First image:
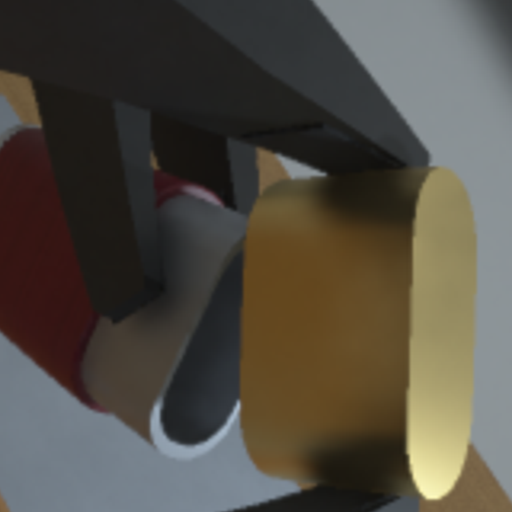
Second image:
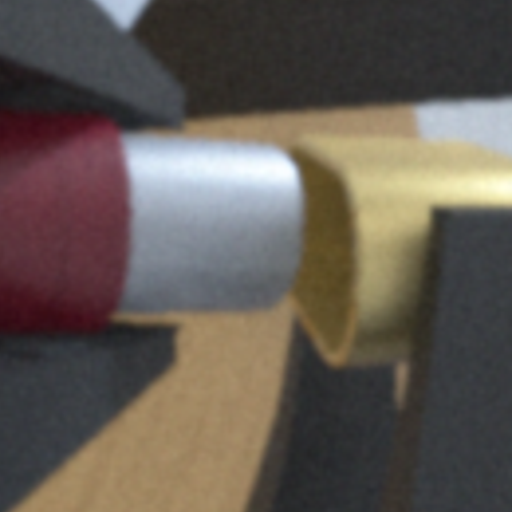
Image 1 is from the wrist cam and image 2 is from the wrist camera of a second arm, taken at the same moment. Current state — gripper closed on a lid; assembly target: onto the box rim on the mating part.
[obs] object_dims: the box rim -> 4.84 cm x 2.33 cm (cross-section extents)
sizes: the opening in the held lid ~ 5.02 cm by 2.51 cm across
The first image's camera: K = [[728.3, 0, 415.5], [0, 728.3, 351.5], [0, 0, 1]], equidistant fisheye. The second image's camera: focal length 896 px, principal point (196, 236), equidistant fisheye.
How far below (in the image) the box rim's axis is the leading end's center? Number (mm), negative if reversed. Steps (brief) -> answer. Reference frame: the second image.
Leading end at (310, 240), box rim at (214, 228)
Gap along the axis ≈ 12.2 mm
Pushed straight on, it lands at (240, 238)
Its miss has a component of 9.5 px toward the bottom of the picture
Scale that way ≈ 6.72 px/mm
Offset = 9.5 / 6.72 = 1.4 mm
Answer: +1.4
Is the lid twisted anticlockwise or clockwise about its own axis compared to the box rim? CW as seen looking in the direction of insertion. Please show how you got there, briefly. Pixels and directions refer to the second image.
Across its leading end, its midline runs from (305, 328) to (315, 147)
Matched to the box rim, that would run from (310, 332) to (310, 147)
So it's rolled about 13° anticlockwise
Answer: Anticlockwise
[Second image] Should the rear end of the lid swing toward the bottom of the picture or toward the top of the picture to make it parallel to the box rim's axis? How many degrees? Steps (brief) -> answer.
Leading end at (310, 240)
10 mm back along its center line: (374, 240)
If it were straight, that would be at (363, 241)
The difference has a component of 1.4 px toward the top of the picture
At about 6.42 px/mm, that's 1.4 / 6.42 = 0.2 mm
Its rear end leans asin(0.2 / 10) = 1° that way, so its leading end points toward the bottom of the picture
Answer: Down, 1°
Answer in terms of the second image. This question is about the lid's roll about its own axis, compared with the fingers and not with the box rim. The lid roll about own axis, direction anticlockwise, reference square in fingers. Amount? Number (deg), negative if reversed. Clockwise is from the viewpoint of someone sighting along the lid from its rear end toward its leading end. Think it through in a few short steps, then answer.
Across its leading end, its midline runs from (305, 328) to (315, 147)
Square in the fingers, that would run from (305, 328) to (315, 147)
So it's rolled about 0°
Answer: 0
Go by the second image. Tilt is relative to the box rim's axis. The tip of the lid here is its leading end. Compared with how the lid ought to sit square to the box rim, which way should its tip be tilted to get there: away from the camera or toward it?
Toward it
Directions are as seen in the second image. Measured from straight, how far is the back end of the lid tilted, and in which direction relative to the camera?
21°, toward the camera
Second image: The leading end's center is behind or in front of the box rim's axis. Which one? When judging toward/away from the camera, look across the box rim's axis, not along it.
In front
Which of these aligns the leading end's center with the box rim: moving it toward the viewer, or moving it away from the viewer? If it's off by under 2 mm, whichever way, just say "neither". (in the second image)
Away
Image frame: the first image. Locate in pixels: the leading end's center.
(287, 329)
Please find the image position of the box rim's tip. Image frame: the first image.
(228, 346)
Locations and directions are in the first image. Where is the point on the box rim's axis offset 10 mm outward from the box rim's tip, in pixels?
(264, 366)
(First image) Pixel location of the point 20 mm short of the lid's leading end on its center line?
(388, 331)
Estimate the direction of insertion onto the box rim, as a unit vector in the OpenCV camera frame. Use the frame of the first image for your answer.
[-0.80, -0.38, 0.46]
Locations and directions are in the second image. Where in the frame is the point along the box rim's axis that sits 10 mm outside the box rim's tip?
(270, 229)
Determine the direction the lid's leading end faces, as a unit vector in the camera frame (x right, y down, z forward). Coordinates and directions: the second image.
[-1.00, 0.00, -0.09]
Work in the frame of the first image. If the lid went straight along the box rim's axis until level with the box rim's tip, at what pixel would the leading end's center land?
(242, 305)
